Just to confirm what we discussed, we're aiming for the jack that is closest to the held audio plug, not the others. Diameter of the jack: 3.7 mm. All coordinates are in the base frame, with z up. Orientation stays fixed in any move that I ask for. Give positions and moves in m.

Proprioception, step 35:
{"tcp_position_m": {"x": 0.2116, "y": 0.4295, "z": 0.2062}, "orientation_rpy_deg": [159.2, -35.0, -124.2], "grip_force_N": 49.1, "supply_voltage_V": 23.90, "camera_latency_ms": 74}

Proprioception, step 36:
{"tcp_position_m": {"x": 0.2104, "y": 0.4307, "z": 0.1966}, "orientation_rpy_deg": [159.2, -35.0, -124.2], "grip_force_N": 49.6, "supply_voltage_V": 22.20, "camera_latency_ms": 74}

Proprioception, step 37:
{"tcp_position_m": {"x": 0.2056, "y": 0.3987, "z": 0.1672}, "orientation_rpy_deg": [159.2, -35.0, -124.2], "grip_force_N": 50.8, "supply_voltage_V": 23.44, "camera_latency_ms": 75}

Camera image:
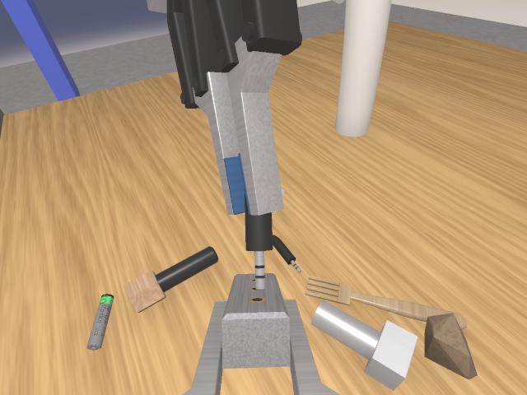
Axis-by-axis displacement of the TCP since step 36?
{"x": -0.0048, "y": -0.0320, "z": -0.0294}
